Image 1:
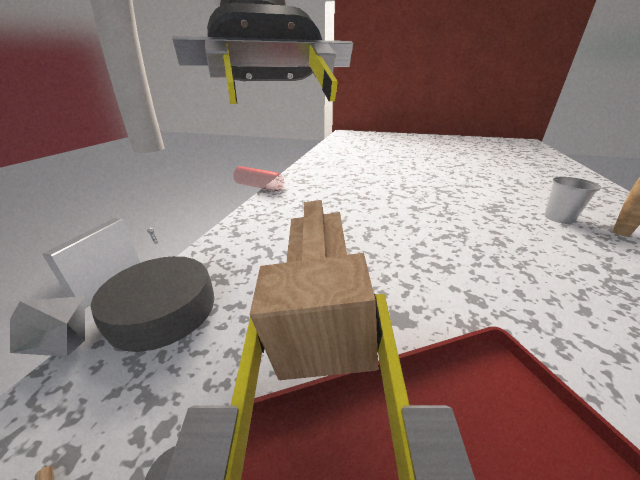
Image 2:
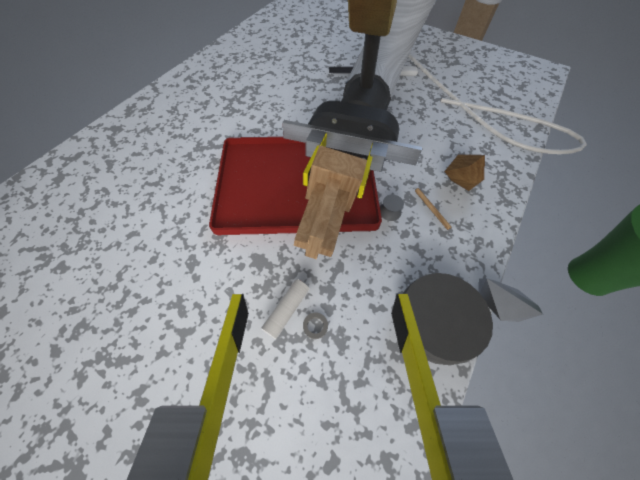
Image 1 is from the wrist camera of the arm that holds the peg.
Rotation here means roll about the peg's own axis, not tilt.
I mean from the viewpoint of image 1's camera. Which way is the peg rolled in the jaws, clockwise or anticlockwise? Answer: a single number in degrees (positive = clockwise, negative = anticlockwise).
-8.2
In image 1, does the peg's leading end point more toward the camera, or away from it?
away
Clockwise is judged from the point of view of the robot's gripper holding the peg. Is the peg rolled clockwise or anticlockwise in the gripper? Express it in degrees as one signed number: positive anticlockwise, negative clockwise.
8.2
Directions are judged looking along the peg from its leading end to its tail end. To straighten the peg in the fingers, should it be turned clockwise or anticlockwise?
anticlockwise
